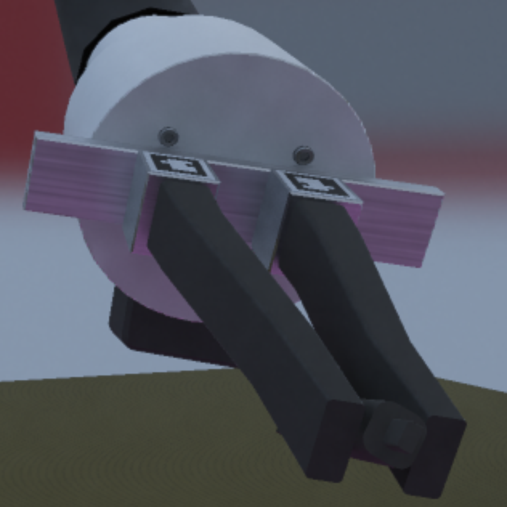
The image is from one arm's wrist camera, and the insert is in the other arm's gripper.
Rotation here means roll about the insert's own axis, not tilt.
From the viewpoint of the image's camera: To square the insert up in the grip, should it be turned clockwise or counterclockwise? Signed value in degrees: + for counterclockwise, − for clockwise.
+22

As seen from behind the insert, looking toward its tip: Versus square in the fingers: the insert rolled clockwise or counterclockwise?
Counterclockwise
